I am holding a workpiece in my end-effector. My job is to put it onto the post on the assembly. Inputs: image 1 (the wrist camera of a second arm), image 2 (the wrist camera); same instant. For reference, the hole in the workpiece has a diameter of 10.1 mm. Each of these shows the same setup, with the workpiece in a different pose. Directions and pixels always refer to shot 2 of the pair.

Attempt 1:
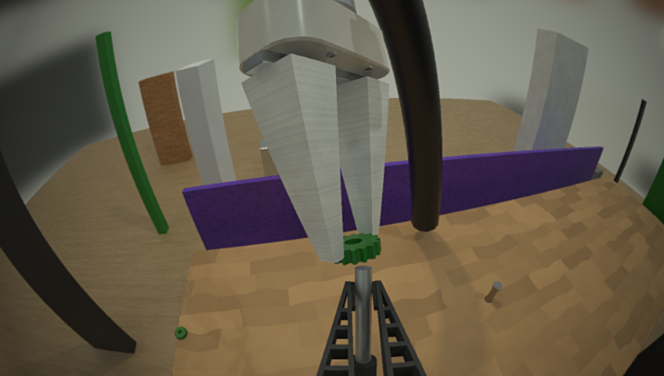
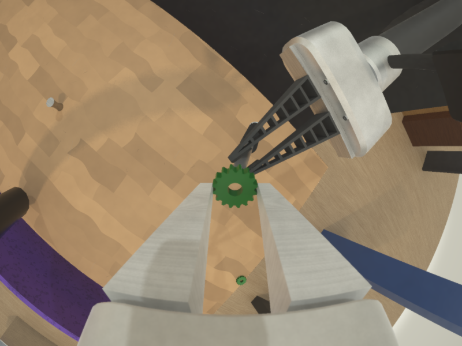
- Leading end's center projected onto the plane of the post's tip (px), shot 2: [236, 179]
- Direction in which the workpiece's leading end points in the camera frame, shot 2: [0.00, -0.45, 0.89]

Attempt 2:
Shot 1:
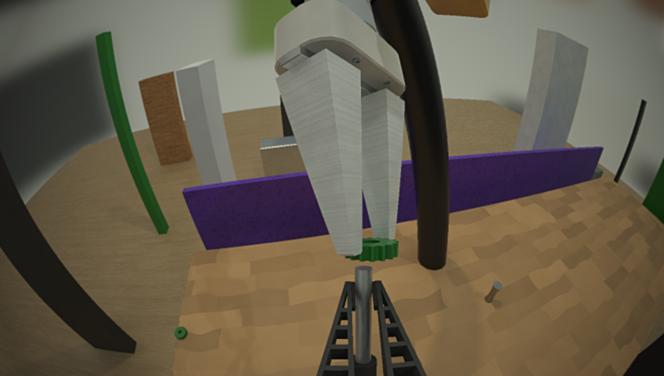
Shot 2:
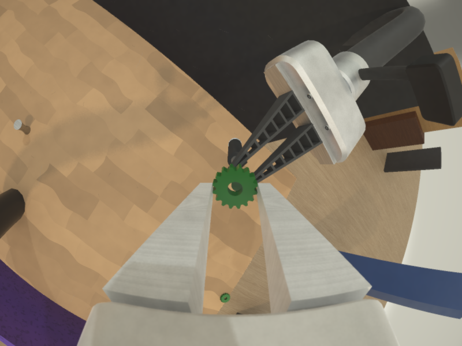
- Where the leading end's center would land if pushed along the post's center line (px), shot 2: [234, 180]
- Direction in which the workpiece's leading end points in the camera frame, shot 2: [0.00, -0.34, 0.94]

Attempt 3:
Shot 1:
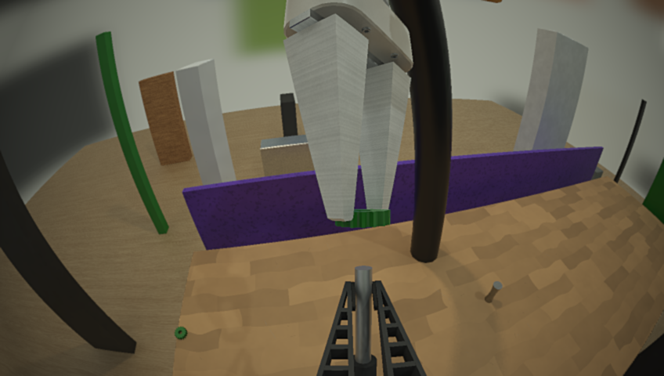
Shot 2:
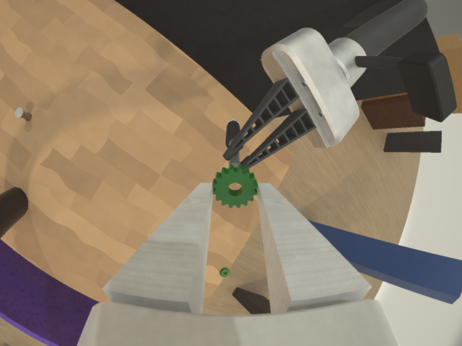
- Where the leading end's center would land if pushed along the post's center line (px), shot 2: [234, 168]
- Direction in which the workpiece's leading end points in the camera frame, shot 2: [0.00, -0.45, 0.89]

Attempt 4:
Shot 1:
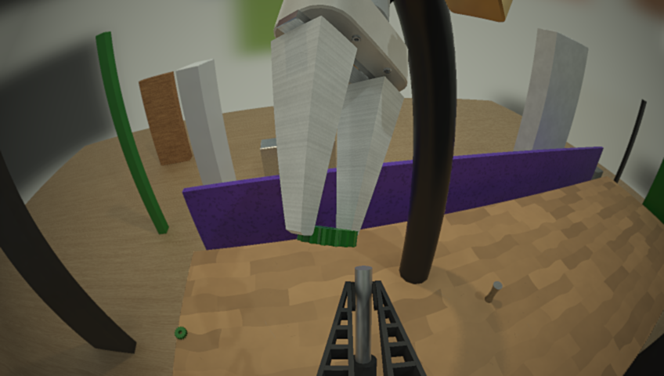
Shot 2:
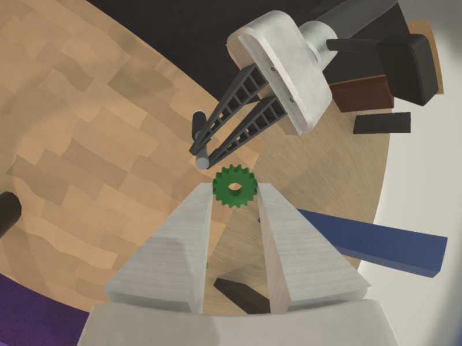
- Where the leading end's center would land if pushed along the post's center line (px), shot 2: [231, 171]
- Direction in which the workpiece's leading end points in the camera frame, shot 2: [0.00, -0.45, 0.89]

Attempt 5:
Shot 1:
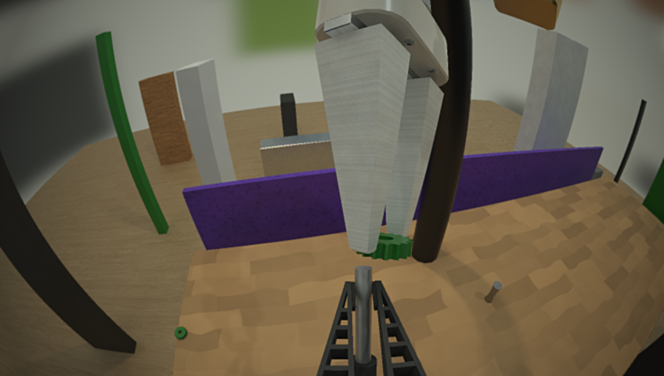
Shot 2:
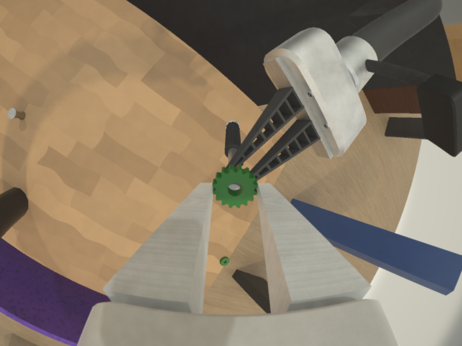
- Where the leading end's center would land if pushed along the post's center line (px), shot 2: [234, 175]
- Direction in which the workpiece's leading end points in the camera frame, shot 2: [0.00, -0.45, 0.89]
